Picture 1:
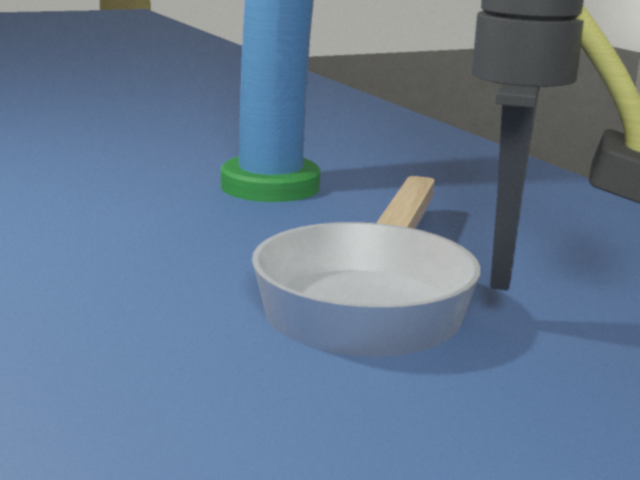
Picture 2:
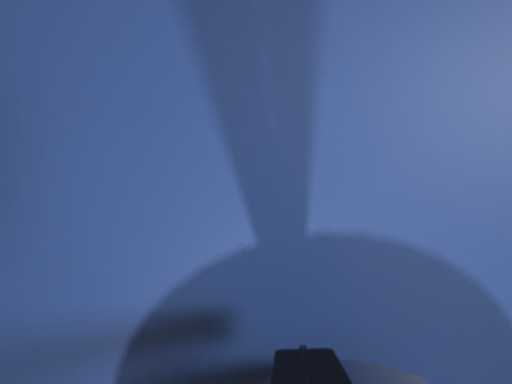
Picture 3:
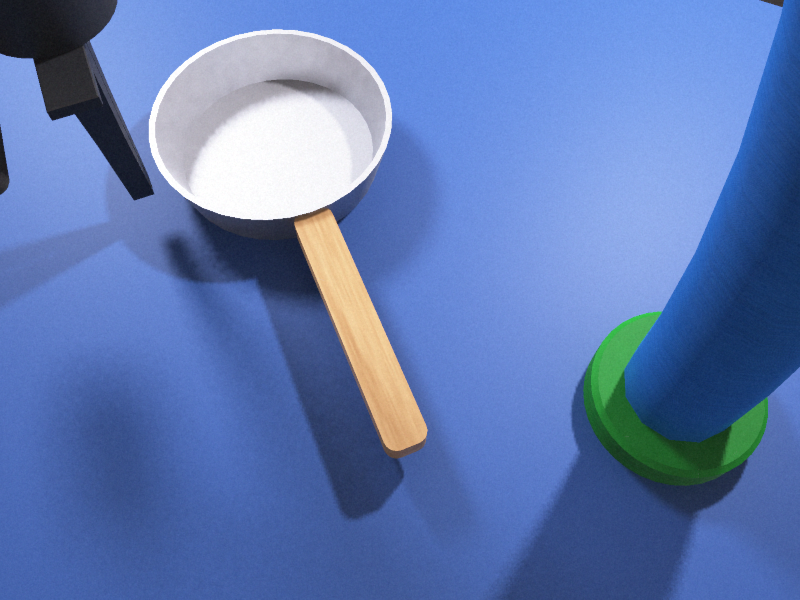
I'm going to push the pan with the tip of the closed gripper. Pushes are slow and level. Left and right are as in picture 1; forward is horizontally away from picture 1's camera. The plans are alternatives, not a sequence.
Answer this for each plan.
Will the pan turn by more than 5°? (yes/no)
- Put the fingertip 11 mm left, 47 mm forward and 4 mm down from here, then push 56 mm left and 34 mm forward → yes
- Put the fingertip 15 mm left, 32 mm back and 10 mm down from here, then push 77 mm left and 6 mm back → yes
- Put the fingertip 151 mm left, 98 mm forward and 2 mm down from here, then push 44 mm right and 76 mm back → yes
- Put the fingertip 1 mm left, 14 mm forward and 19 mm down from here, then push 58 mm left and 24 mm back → yes
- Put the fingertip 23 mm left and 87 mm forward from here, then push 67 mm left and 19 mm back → yes
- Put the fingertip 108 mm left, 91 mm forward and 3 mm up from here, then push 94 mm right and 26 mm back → yes
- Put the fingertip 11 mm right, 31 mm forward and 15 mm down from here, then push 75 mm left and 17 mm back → yes
